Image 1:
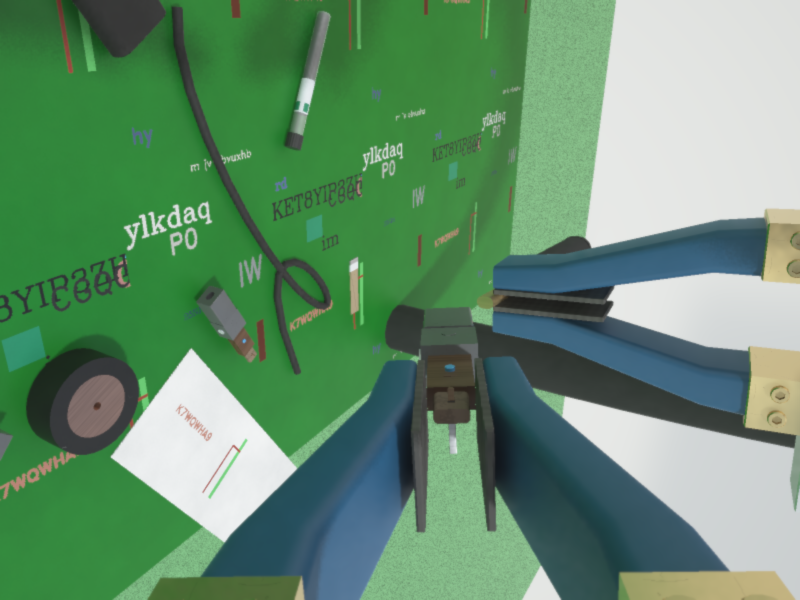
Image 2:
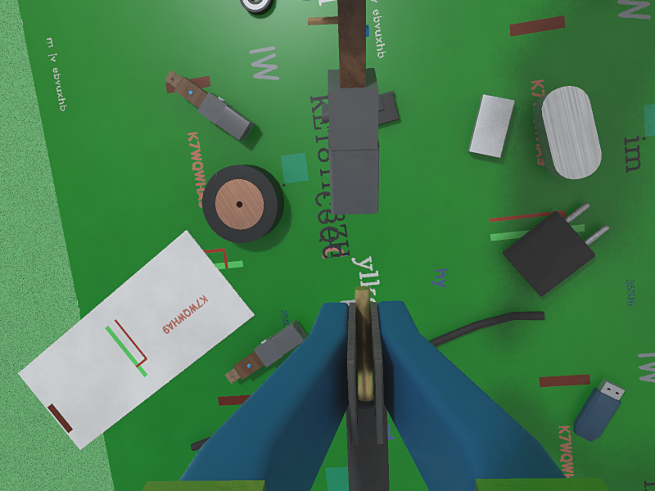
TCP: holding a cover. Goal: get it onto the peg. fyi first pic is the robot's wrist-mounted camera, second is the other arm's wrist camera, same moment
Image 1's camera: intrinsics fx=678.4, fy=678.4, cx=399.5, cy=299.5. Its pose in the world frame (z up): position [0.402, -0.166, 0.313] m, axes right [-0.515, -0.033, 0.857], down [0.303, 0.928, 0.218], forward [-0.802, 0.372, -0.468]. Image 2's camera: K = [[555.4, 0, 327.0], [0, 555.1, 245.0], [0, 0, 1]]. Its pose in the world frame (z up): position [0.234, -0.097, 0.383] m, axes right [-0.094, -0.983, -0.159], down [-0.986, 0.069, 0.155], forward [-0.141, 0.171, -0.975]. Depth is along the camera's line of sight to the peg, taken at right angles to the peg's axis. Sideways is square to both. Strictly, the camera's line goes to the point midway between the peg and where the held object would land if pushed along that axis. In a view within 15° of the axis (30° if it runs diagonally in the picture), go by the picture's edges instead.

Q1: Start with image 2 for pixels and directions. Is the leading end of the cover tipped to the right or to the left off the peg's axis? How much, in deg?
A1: Left, 1.0°
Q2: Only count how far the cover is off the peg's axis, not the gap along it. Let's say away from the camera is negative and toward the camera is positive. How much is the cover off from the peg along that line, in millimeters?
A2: -0.9 mm
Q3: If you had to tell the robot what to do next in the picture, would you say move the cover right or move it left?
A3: I'd say move it right.
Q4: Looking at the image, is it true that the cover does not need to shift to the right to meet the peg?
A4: No
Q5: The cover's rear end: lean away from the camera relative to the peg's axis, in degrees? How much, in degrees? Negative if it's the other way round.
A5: -29.1
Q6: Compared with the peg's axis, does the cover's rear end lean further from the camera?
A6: No
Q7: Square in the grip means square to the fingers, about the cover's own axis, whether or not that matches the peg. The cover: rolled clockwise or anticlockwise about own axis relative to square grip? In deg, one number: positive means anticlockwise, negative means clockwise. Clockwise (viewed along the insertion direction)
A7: 0.0
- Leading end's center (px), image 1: (448, 326)
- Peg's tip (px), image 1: (484, 302)
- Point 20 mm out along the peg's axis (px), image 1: (458, 318)
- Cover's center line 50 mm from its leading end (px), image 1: (450, 387)
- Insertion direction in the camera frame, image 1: [0.54, -0.25, 0.81]
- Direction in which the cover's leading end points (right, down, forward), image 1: [0.06, -0.26, 0.96]
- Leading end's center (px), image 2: (354, 200)
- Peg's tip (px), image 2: (362, 288)
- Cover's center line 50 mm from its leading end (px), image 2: (351, 14)
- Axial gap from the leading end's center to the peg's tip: 25.0 mm
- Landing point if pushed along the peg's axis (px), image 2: (357, 287)
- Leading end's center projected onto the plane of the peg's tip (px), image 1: (482, 306)
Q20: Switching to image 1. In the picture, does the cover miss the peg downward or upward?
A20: It misses downward in the picture.
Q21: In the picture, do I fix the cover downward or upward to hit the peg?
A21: Fix it upward in the picture.
